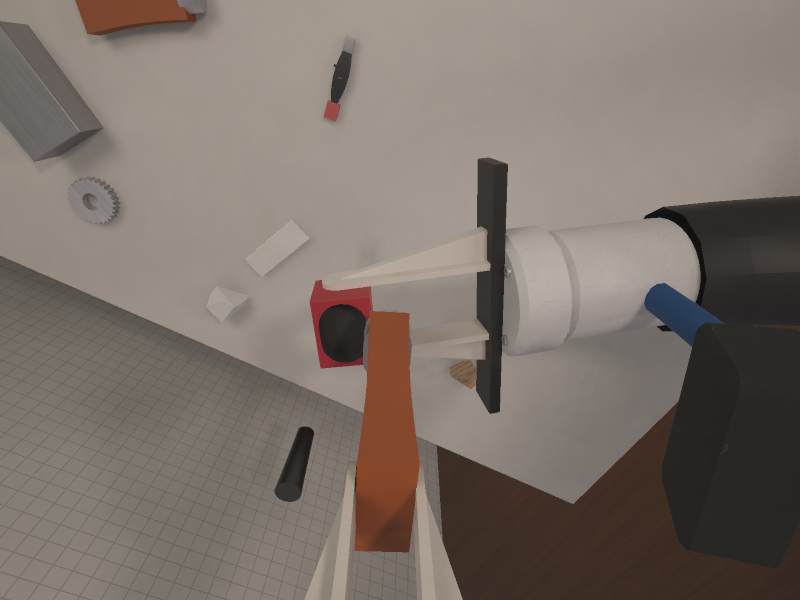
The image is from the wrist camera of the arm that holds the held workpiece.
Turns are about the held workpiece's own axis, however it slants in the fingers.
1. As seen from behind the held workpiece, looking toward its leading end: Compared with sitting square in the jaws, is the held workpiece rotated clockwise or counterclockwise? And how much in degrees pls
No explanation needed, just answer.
clockwise, 3°
